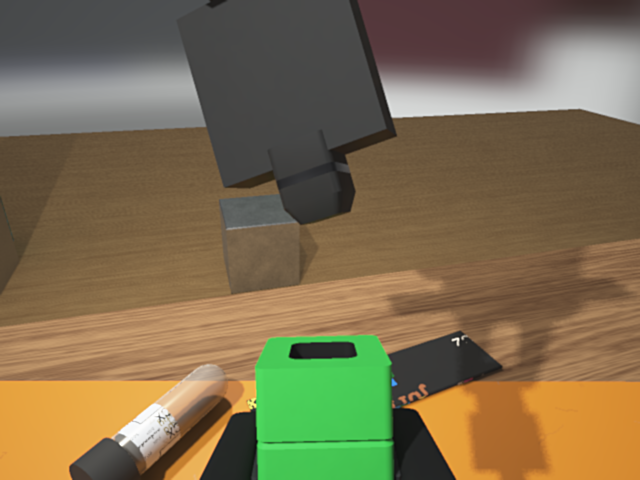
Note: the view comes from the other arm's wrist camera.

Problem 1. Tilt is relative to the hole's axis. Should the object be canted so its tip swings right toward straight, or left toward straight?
Left
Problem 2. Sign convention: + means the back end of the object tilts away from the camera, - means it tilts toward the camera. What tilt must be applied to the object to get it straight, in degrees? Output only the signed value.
-2
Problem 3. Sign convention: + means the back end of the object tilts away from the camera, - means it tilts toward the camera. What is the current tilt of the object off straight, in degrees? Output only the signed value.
+2
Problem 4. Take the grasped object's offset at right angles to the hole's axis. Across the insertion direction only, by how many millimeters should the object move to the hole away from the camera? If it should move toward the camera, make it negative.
+1.3 mm
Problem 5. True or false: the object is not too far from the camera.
True
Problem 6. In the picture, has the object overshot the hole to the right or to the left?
It has overshot to the right.
